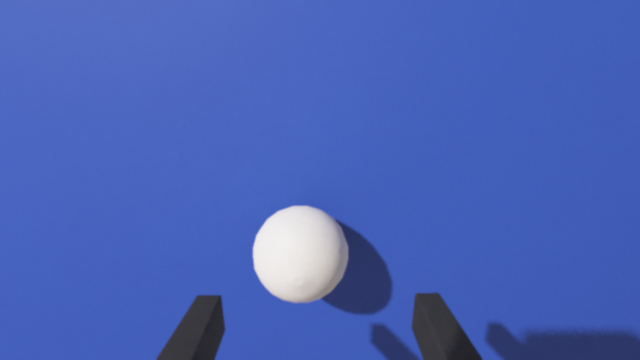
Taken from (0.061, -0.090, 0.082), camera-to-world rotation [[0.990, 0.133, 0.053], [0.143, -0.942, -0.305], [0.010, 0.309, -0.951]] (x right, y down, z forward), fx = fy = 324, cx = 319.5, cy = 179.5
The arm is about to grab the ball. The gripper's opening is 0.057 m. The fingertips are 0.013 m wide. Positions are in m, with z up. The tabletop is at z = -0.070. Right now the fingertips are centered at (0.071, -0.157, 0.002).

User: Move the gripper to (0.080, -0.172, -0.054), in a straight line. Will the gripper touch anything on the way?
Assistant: Yes.
